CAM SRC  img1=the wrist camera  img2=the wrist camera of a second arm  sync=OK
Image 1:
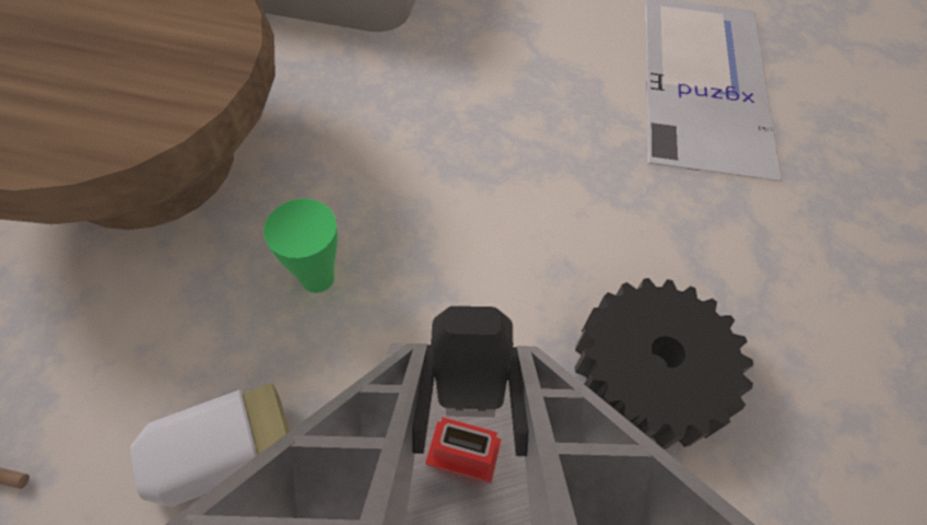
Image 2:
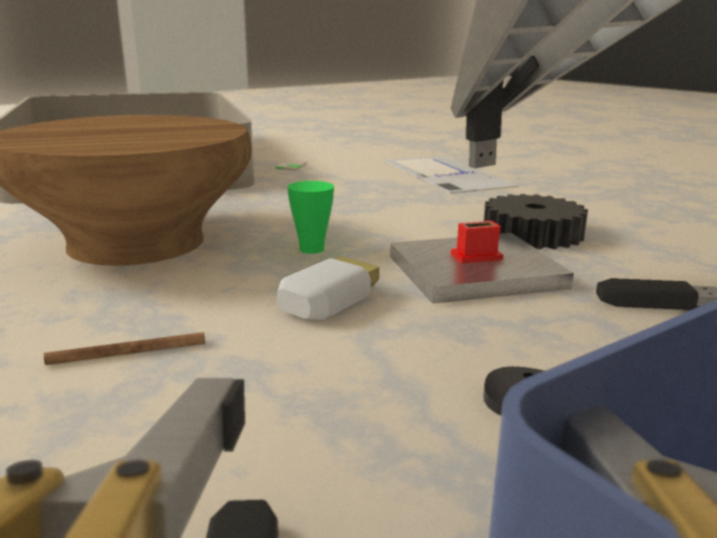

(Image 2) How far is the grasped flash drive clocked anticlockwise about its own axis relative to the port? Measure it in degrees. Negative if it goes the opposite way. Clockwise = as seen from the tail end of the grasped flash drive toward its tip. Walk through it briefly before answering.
Across its tip, its midline runs from x=471, y=167 to x=493, y=164
Matched to the port, that would run from x=469, y=167 to x=494, y=164
So it's rolled about 13° anticlockwise
=> 13
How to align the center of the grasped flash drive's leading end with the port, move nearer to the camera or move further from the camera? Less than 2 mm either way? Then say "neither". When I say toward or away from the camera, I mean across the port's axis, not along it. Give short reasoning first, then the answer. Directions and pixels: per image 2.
Image 2: tip at x=482, y=166, port at x=479, y=224
Image 1: tip at x=470, y=408, port at x=465, y=439
Let g be the gap along the axis, d the offset away from image 2's camera, and s the offset to the right in image 2
s ≈ -0.6 mm
In image 2 it looks 26.1 mm out along the axis: 0.96 g + 0.29 d = 26.1
In image 1 it looks 7.6 mm out along the axis: 0.25 g + 0.84 d - 0.49 s = 7.6
Solving: g = 27.0 mm, d = 0.7 mm
=> neither
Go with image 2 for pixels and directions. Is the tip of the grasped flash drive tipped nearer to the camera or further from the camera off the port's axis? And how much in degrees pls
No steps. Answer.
Further, 1°
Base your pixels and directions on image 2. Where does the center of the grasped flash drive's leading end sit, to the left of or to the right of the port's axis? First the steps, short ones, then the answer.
Tip at x=482, y=166, port at x=479, y=224
Gap along the axis ≈ 27.1 mm
Pushed straight in, it lands at x=477, y=224
Its miss has a component of 1.4 px to the left
Scale that way ≈ 2.21 px/mm
Offset = 1.4 / 2.21 = 0.6 mm
=> Left
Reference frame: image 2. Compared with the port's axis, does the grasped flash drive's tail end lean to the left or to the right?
Left
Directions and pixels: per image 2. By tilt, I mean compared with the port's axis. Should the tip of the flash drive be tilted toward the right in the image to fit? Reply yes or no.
no
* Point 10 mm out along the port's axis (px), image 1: x=467, y=430
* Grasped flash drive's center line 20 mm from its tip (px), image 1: x=471, y=379
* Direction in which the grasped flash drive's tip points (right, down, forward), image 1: [0.01, 0.51, 0.86]
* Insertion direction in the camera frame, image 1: [-0.04, 0.50, 0.86]
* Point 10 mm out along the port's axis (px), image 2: x=480, y=203
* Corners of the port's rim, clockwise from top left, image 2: x=464, y=224, x=489, y=222, x=494, y=225, x=468, y=227
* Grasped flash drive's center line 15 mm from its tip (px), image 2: x=483, y=132
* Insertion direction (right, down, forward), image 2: [-0.01, 0.93, 0.36]
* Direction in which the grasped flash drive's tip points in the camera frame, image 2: [0.04, 0.93, 0.37]
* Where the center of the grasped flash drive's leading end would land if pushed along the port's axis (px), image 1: x=465, y=436
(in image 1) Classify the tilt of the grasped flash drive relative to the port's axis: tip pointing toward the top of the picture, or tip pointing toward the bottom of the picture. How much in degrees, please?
Down, 1°
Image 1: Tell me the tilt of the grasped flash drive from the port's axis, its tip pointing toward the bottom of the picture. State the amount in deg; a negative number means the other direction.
1
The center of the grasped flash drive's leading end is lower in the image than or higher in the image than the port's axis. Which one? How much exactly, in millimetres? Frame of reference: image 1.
Higher, 0.9 mm
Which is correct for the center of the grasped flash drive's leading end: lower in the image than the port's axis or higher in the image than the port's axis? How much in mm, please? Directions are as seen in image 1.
Higher, 0.9 mm
